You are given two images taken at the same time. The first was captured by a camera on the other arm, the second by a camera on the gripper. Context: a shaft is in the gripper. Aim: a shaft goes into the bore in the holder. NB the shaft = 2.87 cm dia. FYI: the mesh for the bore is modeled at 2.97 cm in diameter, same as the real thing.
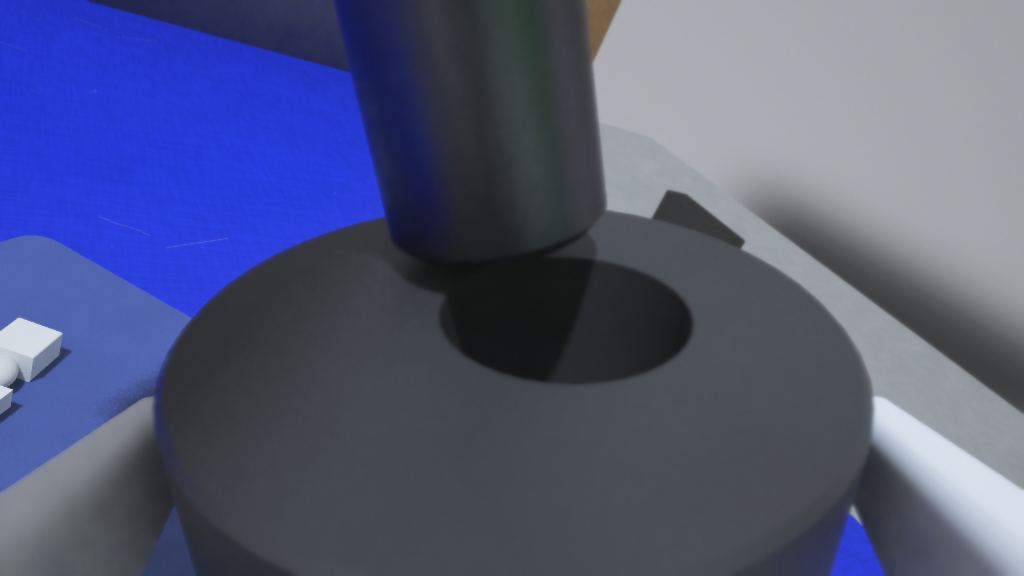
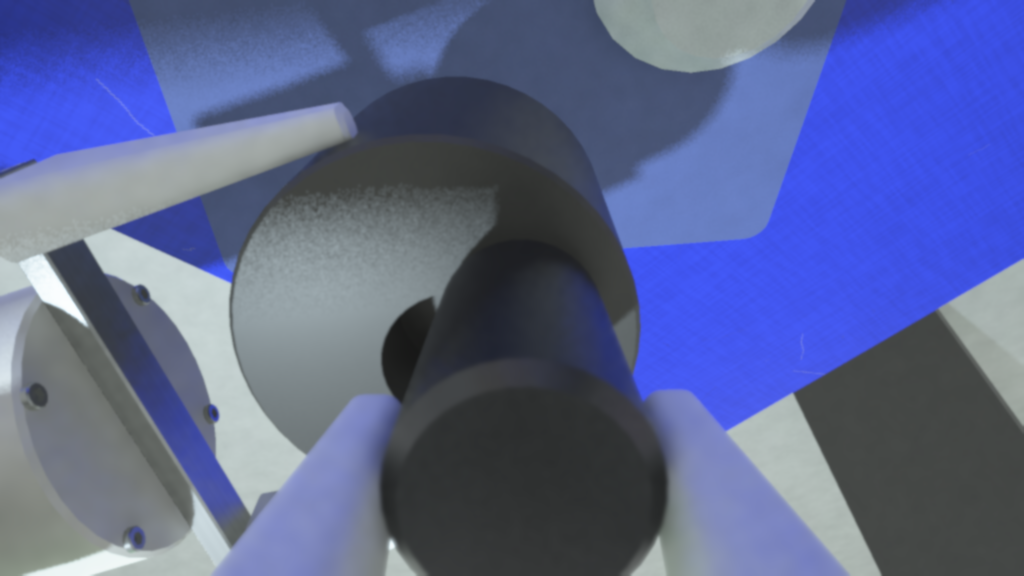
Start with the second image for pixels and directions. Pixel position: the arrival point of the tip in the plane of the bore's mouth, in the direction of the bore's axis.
(520, 306)
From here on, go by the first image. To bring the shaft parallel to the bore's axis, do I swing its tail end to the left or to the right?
right
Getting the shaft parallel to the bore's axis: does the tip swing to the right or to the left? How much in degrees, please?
left, 9 degrees
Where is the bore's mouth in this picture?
(565, 311)
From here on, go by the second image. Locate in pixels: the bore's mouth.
(459, 364)
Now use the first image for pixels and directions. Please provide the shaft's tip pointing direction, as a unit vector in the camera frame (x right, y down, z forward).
[0.15, 0.89, 0.43]
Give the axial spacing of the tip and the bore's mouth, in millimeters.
4.1 mm
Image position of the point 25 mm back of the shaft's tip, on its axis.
(466, 33)
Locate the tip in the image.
(500, 229)
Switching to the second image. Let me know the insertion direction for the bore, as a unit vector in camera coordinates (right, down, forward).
[0.00, -0.41, 0.91]
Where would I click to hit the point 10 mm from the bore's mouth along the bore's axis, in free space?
(455, 392)
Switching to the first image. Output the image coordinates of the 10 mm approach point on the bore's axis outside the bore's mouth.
(568, 233)
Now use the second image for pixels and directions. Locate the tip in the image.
(521, 316)
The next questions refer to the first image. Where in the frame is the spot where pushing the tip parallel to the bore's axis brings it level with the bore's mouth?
(500, 257)
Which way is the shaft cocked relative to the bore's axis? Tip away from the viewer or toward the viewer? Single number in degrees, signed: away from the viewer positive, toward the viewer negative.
-2
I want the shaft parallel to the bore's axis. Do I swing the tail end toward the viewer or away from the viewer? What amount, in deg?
toward, 2 degrees
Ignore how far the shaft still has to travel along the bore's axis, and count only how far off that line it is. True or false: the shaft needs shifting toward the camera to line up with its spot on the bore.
True
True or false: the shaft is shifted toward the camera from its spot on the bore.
False
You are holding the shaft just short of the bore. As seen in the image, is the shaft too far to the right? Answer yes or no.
No
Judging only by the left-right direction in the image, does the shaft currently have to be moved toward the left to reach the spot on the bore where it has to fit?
No
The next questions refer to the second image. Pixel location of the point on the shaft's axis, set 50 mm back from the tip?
(523, 448)
